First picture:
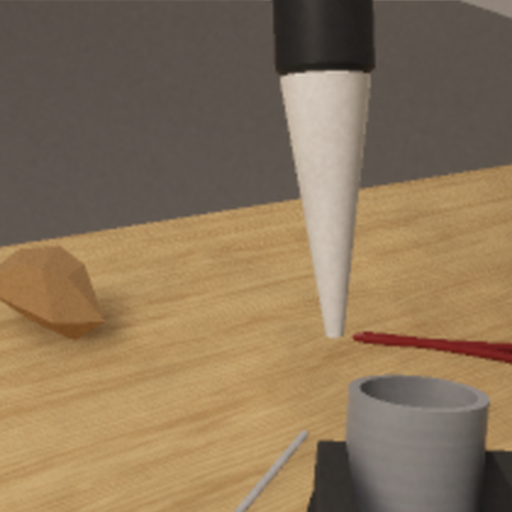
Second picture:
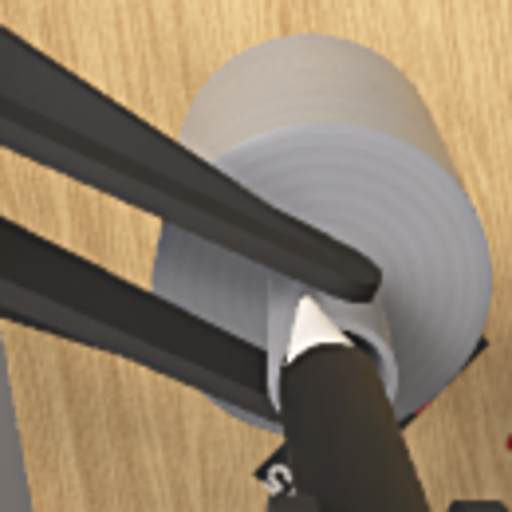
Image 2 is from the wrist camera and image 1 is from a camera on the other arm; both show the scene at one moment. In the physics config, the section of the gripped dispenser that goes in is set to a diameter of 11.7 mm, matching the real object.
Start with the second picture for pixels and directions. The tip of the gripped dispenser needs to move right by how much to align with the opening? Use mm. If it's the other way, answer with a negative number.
2.8
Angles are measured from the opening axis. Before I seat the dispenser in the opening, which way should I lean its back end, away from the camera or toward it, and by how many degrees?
Away from the camera, by 5.2 degrees.
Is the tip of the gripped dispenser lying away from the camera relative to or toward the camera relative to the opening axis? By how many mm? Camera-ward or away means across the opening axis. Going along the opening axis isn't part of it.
toward, 17.2 mm
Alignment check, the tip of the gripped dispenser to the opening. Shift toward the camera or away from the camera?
away
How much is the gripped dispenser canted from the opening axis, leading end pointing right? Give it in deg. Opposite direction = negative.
-3.4
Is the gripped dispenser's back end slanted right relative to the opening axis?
yes
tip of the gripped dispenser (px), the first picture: (334, 335)
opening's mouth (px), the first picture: (418, 391)
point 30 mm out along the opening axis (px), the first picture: (434, 185)
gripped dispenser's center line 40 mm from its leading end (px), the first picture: (323, 25)
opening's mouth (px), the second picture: (333, 379)
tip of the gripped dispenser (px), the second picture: (306, 305)
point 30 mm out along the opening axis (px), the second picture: (344, 479)
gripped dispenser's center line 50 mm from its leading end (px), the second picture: (344, 444)
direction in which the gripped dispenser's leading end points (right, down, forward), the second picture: [-0.06, -0.20, 0.98]
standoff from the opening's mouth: 9.5 mm
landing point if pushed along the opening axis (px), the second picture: (304, 280)
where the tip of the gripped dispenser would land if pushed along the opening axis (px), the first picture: (329, 407)
